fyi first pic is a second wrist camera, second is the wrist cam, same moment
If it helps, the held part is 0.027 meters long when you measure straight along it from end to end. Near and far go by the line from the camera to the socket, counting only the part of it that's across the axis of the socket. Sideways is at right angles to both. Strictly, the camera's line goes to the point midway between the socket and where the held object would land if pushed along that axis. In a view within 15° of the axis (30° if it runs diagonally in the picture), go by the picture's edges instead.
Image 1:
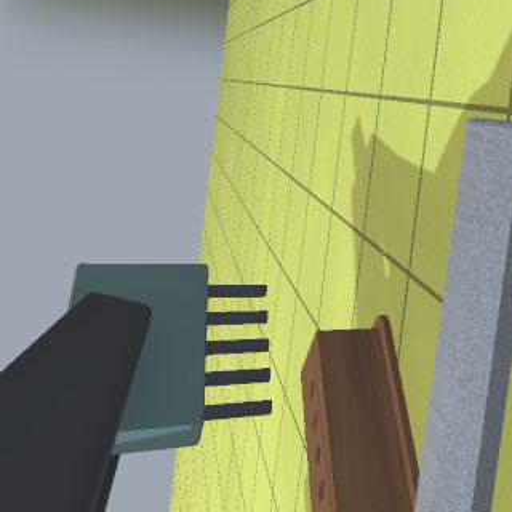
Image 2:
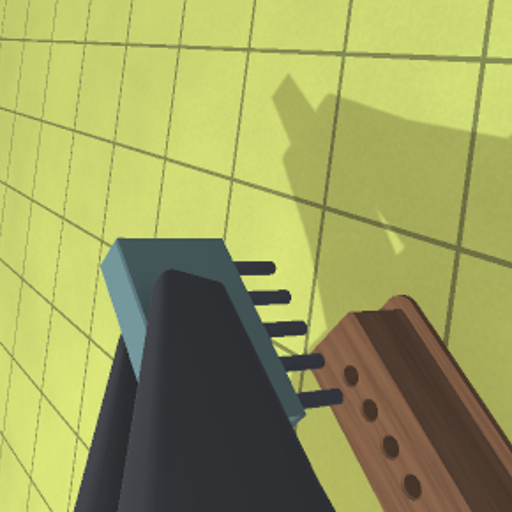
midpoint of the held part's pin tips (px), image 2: (302, 327)
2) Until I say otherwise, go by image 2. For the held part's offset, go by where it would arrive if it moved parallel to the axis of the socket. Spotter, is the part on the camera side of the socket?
No
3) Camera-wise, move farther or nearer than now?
Nearer
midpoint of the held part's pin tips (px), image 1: (268, 345)
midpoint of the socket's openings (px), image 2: (389, 446)
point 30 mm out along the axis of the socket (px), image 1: (73, 483)
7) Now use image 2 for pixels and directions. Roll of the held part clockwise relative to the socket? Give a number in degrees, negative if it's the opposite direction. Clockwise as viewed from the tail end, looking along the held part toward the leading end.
+1
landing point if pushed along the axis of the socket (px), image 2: (337, 325)
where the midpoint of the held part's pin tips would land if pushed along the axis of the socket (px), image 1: (312, 342)
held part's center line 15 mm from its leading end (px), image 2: (215, 333)
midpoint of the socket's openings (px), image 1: (317, 452)
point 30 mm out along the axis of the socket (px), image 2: (200, 480)
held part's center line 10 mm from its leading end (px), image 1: (197, 348)
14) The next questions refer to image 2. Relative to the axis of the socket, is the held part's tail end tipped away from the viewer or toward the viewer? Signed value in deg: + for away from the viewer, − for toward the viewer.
0
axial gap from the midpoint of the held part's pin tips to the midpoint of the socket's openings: 6.7 mm
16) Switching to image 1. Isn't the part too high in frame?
Yes
